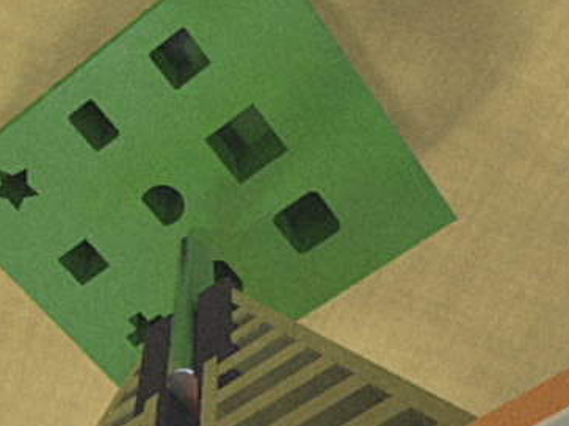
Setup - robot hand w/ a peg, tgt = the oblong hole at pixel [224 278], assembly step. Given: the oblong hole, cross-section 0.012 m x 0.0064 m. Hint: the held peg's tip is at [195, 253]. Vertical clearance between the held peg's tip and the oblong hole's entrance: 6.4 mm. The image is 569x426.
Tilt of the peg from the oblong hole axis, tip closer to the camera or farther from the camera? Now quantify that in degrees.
3° farther

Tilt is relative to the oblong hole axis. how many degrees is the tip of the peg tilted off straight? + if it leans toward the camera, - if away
-3°

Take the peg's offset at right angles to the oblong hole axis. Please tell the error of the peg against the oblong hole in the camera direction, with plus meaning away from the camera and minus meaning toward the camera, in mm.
-10.6 mm

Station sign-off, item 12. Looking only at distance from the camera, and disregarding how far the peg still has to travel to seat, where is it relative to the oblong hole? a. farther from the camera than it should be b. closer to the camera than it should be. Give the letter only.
b

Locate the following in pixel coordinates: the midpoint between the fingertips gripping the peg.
[199, 319]

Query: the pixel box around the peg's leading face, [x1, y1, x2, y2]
[178, 235, 212, 271]

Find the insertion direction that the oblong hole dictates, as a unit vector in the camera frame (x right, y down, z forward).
[0.00, -0.33, 0.94]

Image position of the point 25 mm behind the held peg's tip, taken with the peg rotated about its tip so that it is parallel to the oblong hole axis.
[195, 310]
